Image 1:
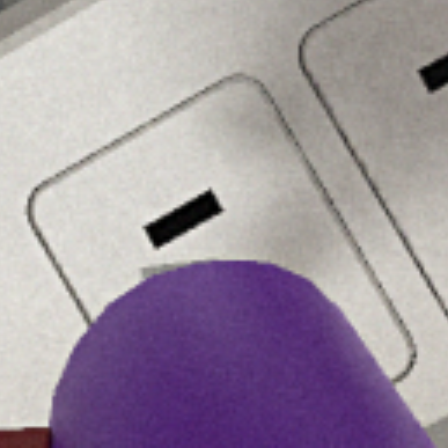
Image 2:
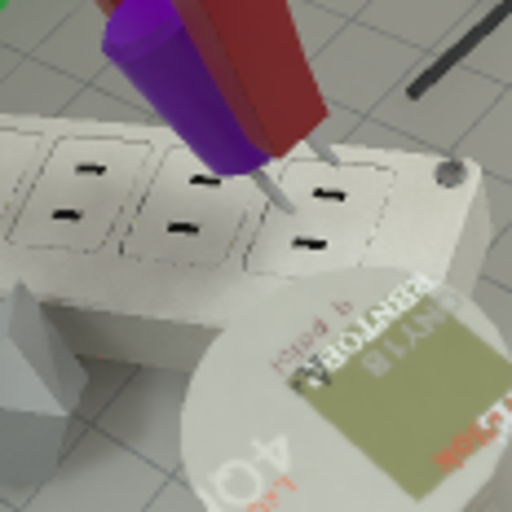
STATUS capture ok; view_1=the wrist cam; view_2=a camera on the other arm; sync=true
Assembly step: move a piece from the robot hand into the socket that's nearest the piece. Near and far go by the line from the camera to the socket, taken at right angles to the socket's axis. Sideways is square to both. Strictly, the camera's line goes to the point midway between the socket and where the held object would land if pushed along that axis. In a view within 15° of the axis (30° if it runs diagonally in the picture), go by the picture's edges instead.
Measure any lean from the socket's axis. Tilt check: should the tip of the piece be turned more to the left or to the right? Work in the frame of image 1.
right

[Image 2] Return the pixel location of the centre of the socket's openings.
(319, 218)

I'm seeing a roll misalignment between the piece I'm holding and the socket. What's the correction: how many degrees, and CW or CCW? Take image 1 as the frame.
29° CCW

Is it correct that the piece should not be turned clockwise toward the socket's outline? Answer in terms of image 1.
Yes

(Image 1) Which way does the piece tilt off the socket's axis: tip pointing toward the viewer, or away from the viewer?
away

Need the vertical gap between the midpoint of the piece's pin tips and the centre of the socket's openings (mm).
11.8 mm

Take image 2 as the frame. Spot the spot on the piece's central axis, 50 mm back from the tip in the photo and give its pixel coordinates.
(164, 13)

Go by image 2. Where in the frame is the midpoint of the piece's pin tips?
(310, 185)

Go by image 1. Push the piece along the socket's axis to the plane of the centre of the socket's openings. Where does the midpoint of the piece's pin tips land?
(205, 279)

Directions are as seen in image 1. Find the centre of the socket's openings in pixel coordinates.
(219, 281)

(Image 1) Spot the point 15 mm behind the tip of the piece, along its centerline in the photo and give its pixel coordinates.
(206, 437)

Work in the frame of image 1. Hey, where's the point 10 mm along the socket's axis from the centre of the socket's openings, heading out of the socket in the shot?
(200, 346)

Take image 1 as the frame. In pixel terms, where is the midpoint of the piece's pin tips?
(181, 356)

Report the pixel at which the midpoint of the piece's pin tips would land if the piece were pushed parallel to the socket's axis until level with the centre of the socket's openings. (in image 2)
(322, 222)

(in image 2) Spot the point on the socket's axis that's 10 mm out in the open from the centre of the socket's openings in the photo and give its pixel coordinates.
(308, 188)

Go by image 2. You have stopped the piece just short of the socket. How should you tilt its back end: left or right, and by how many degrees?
Right, 17°

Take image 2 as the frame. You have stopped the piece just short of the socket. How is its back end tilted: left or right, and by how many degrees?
Left, 17°
